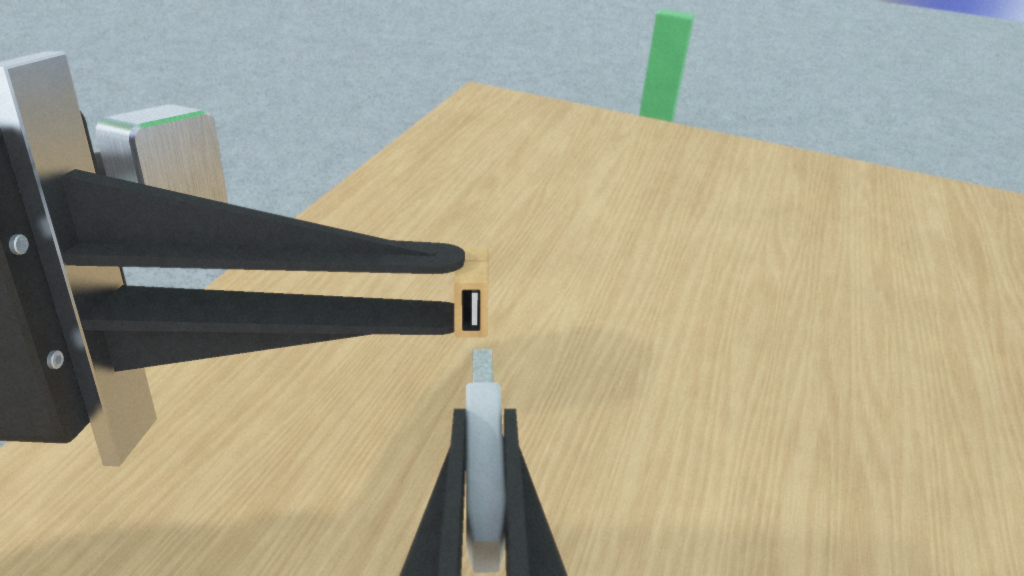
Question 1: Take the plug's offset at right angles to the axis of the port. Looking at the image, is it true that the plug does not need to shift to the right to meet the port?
Yes
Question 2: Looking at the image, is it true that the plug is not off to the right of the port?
No
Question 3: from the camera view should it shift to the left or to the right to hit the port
to the left
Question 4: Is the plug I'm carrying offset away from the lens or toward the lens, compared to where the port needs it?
It's offset away from the lens.
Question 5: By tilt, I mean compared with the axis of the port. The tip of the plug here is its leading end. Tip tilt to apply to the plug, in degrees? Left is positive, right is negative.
-2°
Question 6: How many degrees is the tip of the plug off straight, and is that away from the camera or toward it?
9°, toward the camera
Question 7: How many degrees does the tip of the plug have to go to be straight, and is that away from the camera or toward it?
9°, away from the camera
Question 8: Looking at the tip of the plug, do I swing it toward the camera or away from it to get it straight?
Away
